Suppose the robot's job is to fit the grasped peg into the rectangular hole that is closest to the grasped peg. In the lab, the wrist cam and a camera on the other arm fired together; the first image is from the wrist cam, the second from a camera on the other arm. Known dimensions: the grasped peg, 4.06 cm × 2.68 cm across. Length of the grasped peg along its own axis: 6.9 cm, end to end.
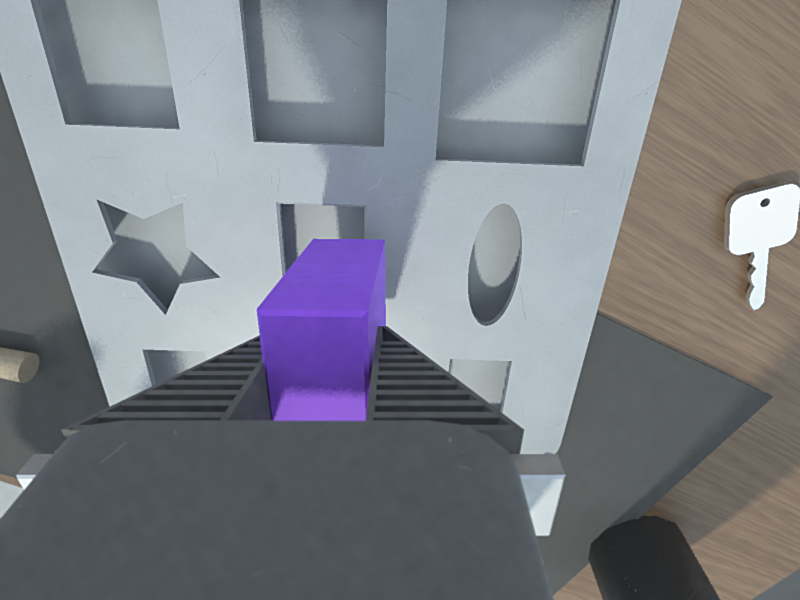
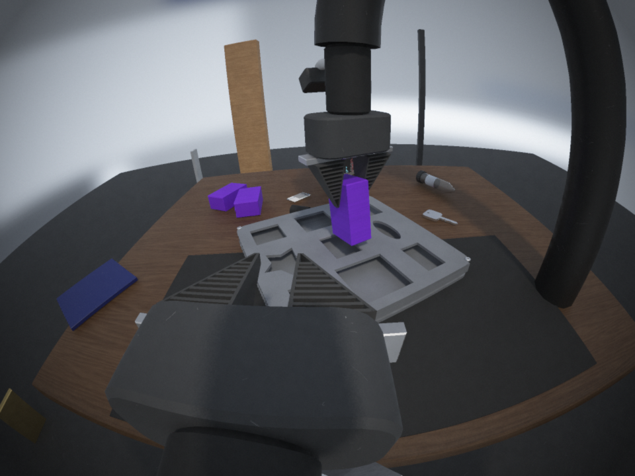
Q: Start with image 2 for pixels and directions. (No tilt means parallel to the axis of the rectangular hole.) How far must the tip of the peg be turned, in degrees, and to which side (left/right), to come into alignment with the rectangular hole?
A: 4 degrees, left

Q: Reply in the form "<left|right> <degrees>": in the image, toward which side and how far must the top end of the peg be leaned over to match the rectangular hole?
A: right 4

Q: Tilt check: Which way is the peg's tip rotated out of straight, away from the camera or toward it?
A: The tip is rotated 4° toward the camera.

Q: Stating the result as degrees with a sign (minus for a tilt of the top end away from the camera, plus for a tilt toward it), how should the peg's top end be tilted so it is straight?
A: +4°

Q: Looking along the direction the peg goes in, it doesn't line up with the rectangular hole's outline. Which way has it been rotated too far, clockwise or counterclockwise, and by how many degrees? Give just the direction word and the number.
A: counterclockwise 2

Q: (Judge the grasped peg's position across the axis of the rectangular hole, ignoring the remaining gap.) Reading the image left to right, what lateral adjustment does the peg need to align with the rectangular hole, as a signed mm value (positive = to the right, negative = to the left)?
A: -13.7 mm

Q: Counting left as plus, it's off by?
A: -13.7 mm

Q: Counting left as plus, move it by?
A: 13.7 mm
